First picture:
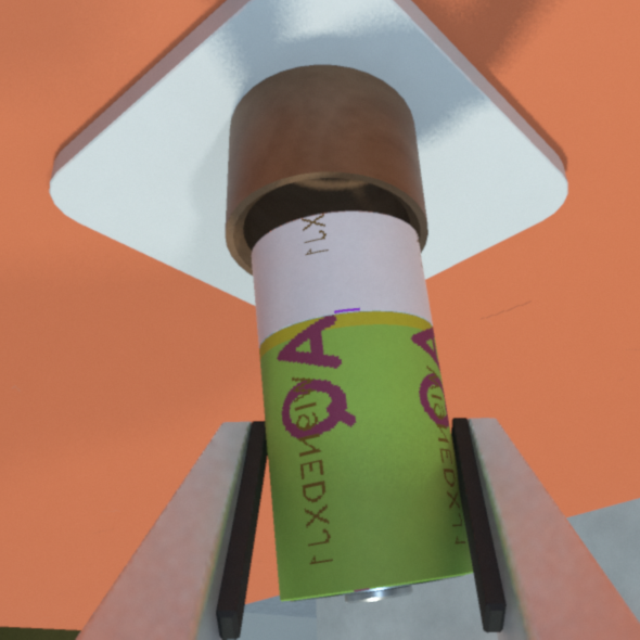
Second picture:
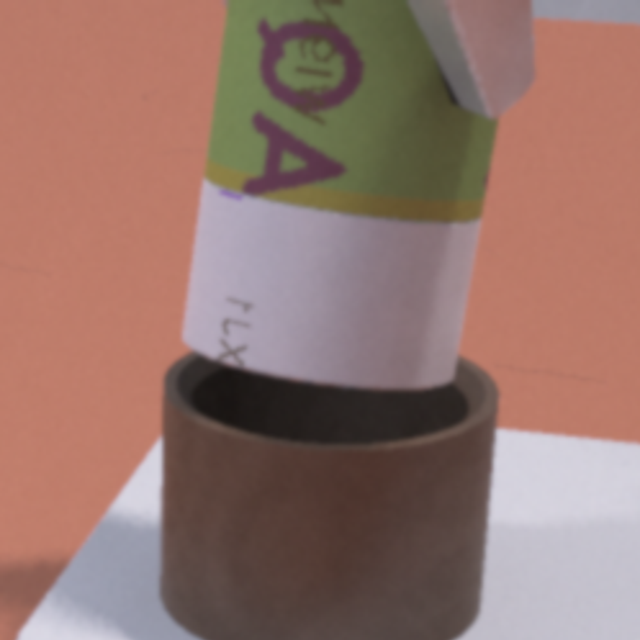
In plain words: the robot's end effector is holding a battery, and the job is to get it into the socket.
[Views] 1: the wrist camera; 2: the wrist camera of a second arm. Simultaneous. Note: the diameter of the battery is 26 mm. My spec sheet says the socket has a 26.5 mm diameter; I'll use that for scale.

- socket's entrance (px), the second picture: (330, 386)
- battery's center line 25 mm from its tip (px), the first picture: (355, 405)
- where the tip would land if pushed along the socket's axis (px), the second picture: (316, 384)
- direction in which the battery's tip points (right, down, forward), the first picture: [-0.14, -0.93, 0.33]
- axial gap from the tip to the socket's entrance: 2 mm
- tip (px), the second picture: (317, 359)
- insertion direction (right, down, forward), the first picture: [-0.08, -0.86, 0.51]
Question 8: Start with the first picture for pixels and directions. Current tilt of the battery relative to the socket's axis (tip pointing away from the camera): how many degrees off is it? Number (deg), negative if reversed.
-11
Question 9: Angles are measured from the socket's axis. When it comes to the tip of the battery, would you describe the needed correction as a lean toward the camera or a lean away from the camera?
Away
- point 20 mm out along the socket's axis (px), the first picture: (333, 351)
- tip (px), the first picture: (335, 249)
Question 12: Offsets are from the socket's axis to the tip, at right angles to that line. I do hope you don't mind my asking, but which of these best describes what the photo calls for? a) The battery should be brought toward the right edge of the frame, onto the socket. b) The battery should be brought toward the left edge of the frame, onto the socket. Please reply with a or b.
b
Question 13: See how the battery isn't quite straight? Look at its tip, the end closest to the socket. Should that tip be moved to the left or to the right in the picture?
Right
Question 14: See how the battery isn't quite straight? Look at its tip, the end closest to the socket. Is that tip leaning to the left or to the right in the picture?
Left
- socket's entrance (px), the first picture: (328, 240)
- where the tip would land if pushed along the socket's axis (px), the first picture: (334, 236)
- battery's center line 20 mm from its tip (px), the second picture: (350, 145)
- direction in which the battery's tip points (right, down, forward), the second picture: [-0.13, 0.93, 0.34]
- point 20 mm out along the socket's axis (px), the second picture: (340, 178)
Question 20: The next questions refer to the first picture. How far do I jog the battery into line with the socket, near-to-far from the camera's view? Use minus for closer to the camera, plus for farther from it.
+1 mm
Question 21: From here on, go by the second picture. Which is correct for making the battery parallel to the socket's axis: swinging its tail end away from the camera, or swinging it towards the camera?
towards
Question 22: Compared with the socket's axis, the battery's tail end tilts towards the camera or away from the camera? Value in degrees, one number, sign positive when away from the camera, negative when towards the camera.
+10
